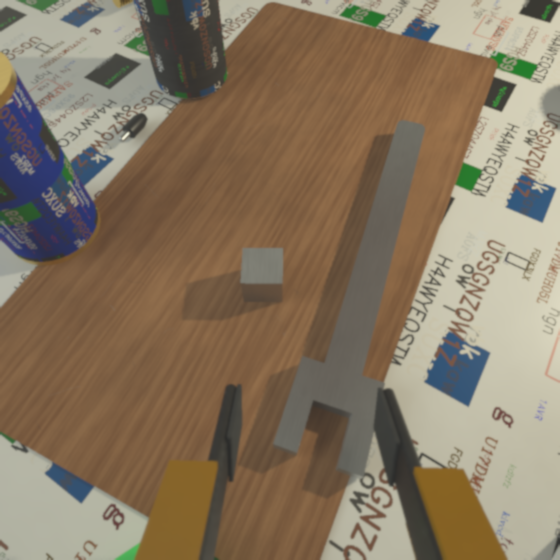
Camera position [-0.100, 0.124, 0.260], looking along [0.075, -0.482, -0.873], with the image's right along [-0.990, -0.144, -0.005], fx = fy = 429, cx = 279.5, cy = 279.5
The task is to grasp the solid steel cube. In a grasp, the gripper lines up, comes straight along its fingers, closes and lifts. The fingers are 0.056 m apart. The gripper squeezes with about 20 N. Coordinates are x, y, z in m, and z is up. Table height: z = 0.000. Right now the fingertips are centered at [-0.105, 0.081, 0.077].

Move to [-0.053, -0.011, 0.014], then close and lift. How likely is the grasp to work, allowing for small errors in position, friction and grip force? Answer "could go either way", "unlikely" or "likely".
could go either way
